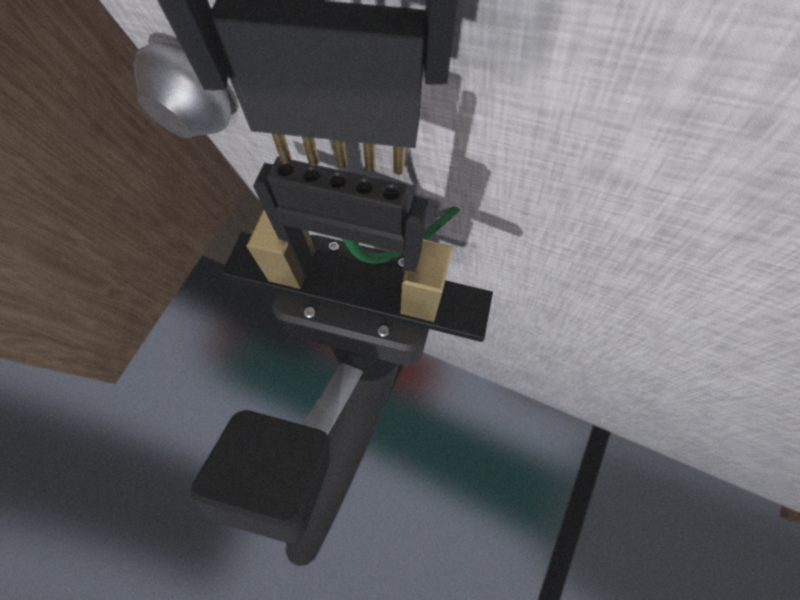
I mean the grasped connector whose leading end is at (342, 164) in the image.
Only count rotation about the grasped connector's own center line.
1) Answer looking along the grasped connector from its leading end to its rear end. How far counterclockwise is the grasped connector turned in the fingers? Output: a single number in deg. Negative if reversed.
9
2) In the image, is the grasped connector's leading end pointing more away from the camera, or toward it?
away
